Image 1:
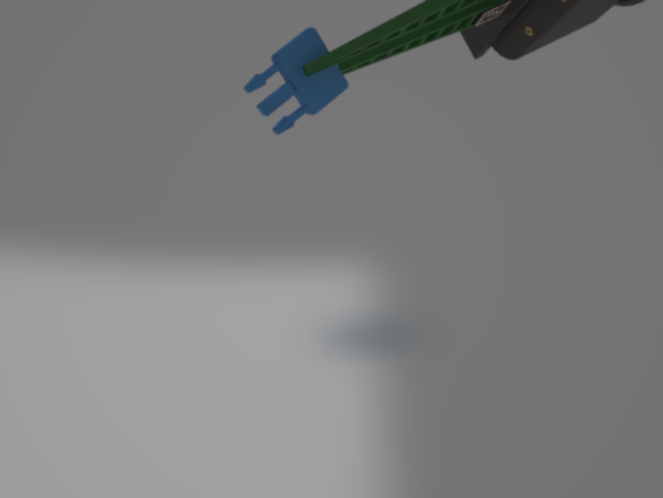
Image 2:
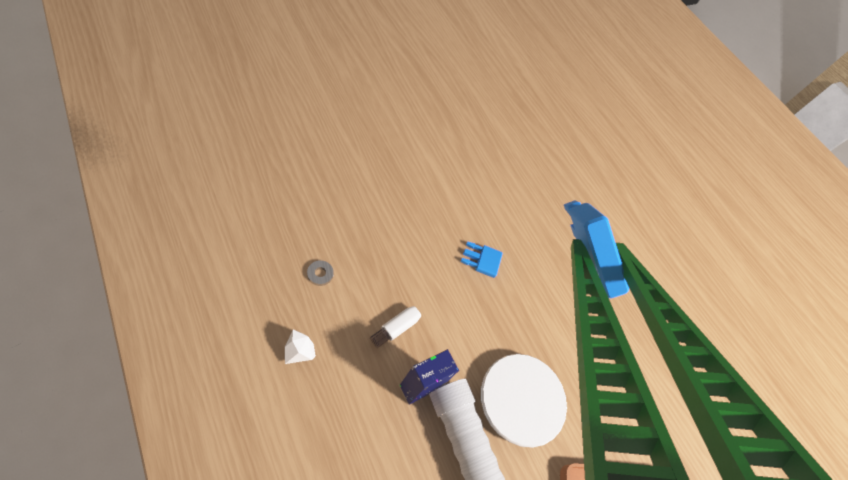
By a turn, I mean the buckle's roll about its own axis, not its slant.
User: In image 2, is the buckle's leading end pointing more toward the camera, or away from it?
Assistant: Away
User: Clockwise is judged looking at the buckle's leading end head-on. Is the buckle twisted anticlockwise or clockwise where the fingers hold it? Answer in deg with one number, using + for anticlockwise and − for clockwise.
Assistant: -26
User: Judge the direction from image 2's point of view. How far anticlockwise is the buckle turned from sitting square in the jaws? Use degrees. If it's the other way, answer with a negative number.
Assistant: 26
